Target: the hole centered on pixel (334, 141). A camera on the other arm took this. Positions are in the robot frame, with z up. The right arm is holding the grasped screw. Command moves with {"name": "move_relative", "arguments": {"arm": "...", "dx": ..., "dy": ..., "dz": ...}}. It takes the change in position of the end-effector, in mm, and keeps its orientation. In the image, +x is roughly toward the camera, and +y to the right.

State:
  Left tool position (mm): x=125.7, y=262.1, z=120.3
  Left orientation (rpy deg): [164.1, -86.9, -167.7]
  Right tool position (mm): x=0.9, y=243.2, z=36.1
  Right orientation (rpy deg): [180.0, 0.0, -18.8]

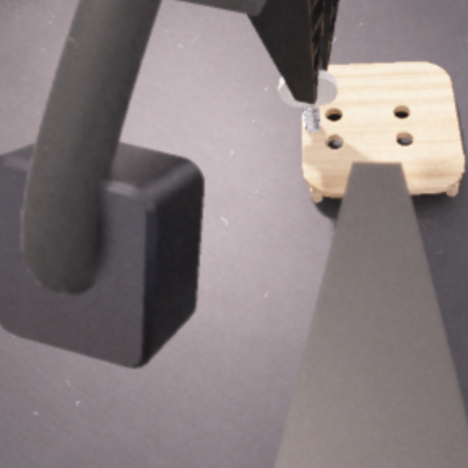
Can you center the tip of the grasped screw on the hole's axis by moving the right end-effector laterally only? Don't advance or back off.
{"name": "move_relative", "arguments": {"arm": "right", "dx": 9.2, "dy": 9.9, "dz": 0.0}}
